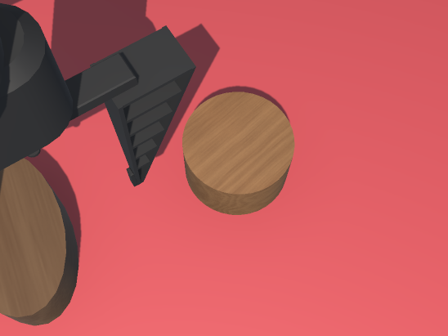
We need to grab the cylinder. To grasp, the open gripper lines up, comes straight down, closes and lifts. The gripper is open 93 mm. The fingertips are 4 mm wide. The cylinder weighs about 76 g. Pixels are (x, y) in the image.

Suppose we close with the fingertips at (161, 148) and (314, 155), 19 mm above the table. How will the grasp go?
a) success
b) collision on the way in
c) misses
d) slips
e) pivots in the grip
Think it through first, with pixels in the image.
Way in: clear.
The fingers overlap it by 19 mm from their tips.
Width at the pads: 64 mm
Once gripped, the pads press on it head-on.
Weight: about 76 g
Center of mass: (237, 154), 2 mm horizontally from the middle of where it's gripped
The pads can hold that.
Answer: a
